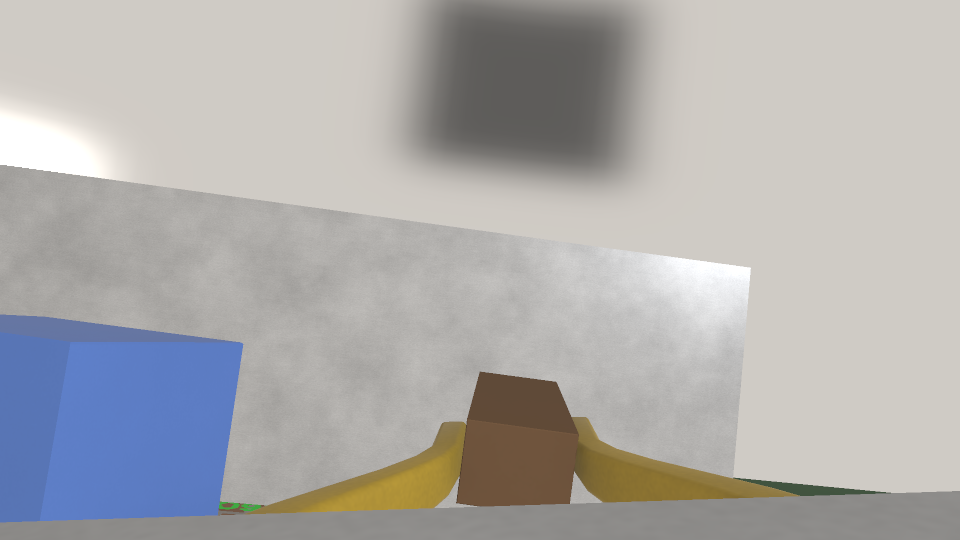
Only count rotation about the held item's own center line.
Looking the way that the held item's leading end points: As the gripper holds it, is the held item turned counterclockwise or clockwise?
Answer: clockwise
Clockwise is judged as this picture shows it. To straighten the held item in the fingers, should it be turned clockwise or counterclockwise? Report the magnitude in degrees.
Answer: 10° counterclockwise
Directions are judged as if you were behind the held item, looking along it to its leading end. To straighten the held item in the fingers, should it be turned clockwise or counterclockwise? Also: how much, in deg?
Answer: 10° counterclockwise
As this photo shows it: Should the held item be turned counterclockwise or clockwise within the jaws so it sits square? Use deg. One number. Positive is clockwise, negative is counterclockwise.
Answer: -10
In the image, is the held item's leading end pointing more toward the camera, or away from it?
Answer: away
